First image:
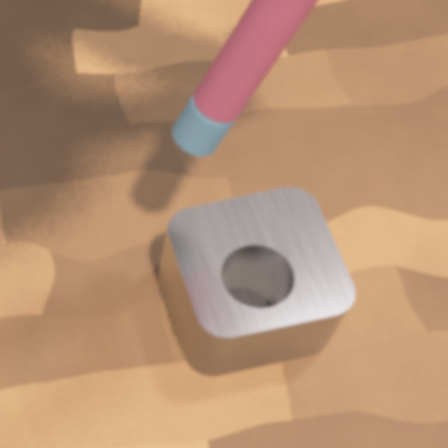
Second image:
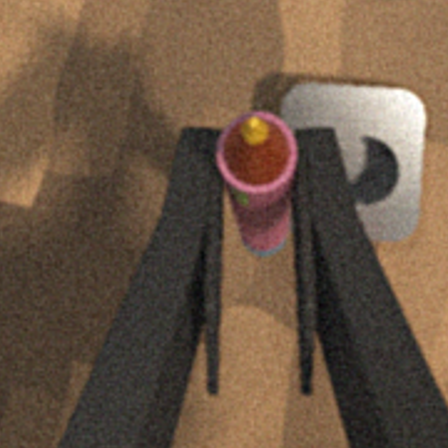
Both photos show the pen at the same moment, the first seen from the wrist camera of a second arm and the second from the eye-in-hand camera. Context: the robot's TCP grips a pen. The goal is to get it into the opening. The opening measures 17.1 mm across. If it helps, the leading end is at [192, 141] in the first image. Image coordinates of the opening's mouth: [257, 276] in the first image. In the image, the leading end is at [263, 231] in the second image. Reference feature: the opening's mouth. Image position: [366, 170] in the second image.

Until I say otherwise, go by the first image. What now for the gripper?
Swing the pen's tail end 16 deg left and 13 deg toward the camera, pivoting on its leading end. Shift the pen 2.29 cm right and 1.57 cm toward the camera. Then push it straight in.
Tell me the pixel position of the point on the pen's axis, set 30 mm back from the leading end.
[259, 38]
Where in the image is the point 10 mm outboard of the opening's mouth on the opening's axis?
[266, 254]
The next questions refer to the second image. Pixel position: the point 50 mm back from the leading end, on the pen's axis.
[260, 200]
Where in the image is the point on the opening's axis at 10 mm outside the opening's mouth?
[370, 178]
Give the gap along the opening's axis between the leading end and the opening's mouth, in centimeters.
2.24 cm
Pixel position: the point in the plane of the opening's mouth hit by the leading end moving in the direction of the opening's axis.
[262, 208]
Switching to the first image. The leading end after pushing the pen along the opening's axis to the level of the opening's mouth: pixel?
[179, 197]
